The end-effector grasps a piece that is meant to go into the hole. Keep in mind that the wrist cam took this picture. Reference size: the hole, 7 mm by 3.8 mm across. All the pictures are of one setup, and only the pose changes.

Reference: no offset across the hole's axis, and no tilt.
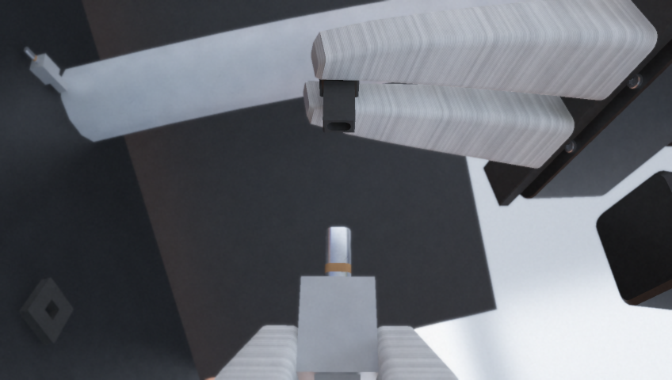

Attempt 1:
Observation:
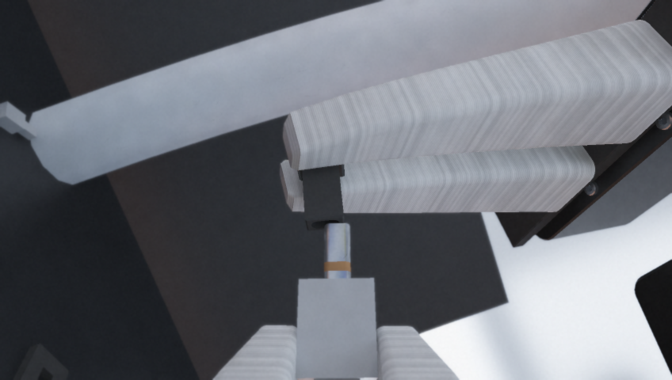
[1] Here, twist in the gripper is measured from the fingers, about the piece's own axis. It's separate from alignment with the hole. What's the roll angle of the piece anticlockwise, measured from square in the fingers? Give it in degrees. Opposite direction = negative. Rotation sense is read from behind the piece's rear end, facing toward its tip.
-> 2
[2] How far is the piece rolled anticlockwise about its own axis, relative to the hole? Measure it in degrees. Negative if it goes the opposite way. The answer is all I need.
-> -1
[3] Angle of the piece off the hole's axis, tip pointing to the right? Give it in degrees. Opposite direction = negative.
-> 5
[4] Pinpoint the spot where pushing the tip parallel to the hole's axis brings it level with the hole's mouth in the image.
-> (336, 223)
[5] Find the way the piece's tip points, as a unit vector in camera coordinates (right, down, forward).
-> [0.00, -0.89, 0.45]

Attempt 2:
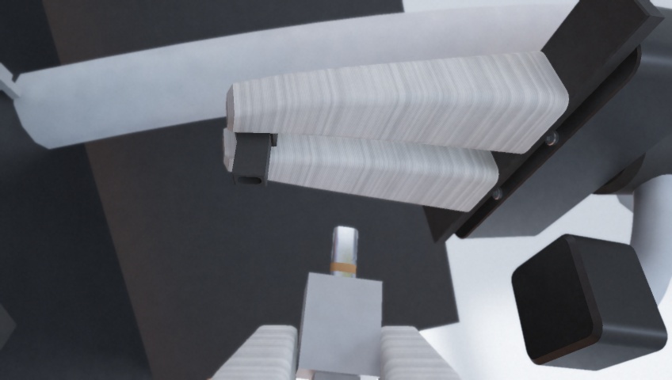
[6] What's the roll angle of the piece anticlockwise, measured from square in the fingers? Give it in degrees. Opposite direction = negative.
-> -8
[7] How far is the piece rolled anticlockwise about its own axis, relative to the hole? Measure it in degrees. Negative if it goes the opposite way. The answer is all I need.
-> -6
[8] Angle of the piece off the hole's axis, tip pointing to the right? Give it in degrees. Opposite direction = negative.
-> 4
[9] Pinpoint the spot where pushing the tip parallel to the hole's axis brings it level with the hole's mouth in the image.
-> (345, 166)
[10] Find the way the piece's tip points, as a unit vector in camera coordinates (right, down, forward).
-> [0.07, -0.83, 0.55]

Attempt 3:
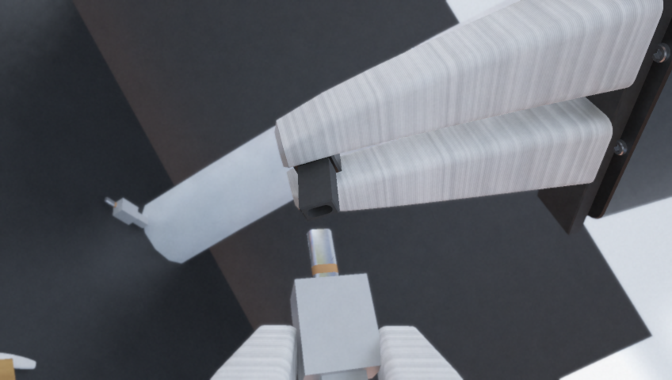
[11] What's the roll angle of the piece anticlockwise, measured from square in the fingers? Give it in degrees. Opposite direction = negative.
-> -10
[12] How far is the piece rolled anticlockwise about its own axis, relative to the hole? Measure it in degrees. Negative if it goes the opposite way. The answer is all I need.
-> -28
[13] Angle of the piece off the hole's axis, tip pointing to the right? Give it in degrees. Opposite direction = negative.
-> -4
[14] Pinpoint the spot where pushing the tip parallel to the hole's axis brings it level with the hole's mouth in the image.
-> (317, 207)
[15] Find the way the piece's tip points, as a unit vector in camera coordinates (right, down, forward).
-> [-0.16, -0.81, 0.56]

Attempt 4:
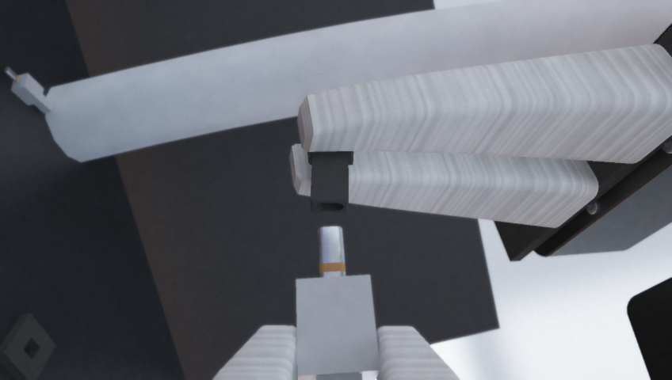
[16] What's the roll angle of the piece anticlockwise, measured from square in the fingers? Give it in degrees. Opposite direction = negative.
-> 0
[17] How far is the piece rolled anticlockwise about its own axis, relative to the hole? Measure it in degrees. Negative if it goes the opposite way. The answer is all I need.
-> 0
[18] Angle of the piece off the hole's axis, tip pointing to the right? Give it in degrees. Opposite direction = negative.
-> -4
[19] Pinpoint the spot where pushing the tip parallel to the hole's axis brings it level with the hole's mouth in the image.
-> (330, 213)
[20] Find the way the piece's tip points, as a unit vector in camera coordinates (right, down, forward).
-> [-0.07, -0.84, 0.53]
